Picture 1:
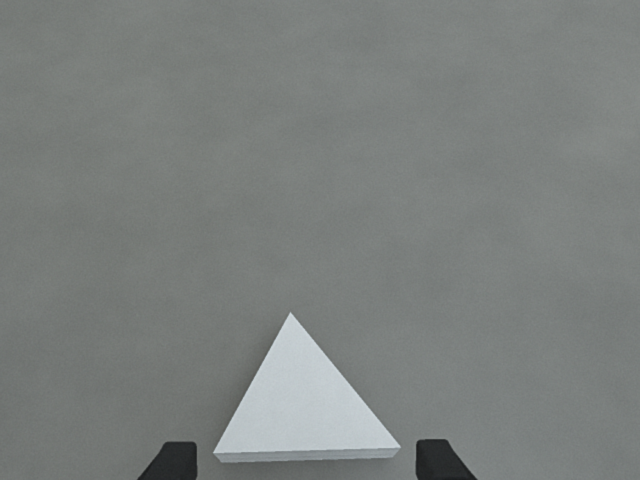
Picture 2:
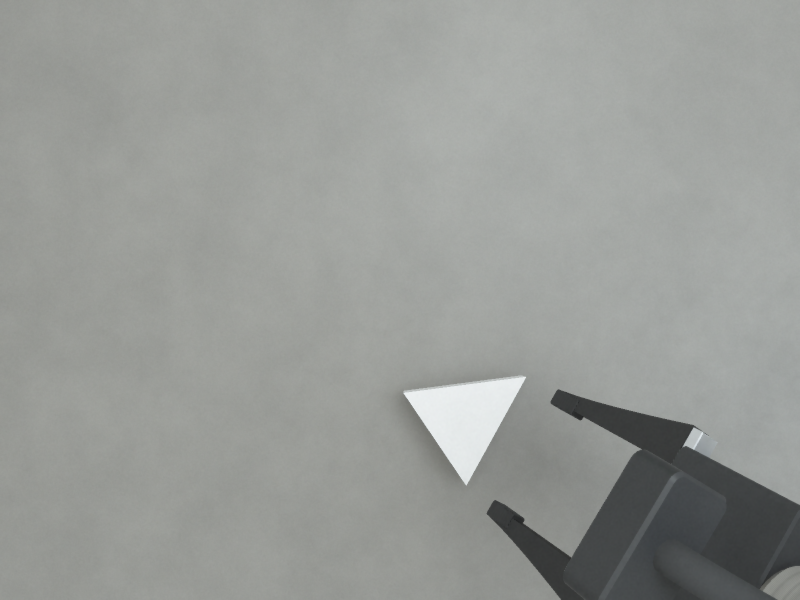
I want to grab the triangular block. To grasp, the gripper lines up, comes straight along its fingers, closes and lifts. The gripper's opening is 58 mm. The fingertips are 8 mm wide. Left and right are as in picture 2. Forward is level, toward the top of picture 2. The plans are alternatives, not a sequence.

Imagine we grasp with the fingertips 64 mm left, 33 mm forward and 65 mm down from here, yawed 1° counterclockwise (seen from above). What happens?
It slips out of the fingers as they lift.

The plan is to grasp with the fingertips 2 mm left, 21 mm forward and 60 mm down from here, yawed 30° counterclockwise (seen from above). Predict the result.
It slips out of the fingers as they lift.
